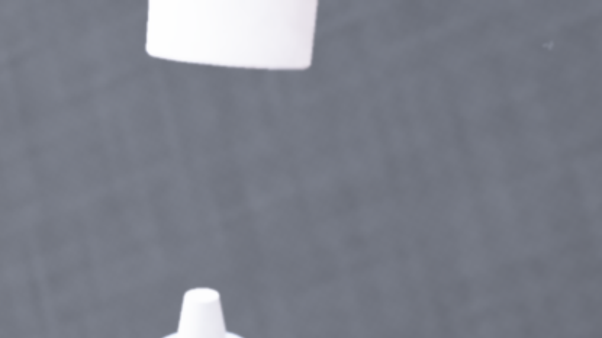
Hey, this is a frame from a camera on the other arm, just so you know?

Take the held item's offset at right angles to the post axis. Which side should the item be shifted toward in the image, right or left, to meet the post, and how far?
Left, 3.1 mm
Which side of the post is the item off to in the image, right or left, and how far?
Right, 3.1 mm
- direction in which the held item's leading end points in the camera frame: [-0.08, 0.94, 0.32]
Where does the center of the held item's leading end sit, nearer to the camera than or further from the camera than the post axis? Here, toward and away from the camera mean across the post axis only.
nearer
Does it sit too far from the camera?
No.
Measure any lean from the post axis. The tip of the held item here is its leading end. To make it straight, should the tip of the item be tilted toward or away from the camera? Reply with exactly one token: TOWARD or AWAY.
AWAY
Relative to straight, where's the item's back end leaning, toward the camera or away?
It's leaning away from the camera.
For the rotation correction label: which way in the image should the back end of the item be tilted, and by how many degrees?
Left, 5°
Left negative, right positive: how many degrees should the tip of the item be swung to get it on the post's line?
5°
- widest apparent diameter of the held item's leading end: 163 px
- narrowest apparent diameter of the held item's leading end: 11 px
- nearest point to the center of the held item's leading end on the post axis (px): (198, 55)
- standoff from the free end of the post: 27.6 mm
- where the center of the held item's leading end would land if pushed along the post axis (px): (228, 304)
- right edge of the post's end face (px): (218, 295)
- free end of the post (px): (201, 295)
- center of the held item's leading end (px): (228, 60)
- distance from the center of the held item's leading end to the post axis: 4.1 mm
